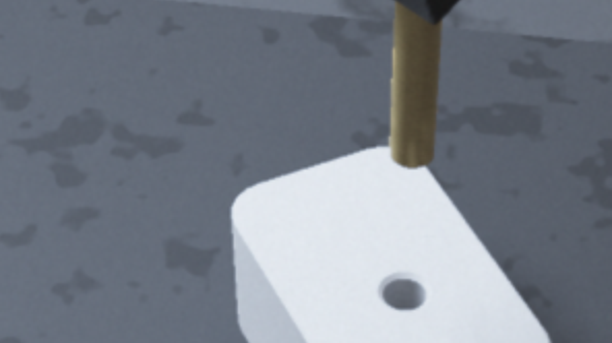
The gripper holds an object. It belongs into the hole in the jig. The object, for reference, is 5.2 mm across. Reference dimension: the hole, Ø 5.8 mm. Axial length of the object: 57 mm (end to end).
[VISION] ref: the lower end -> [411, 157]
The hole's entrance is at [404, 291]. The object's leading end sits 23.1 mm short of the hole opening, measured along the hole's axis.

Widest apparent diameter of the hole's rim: 45 px
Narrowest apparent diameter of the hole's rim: 33 px
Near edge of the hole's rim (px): [403, 308]
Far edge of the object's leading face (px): [412, 145]
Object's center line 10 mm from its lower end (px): [414, 91]
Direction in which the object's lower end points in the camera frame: [-0.05, 0.62, 0.78]
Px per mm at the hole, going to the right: 7.8
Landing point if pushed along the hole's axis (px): [405, 291]
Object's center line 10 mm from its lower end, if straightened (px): [414, 91]
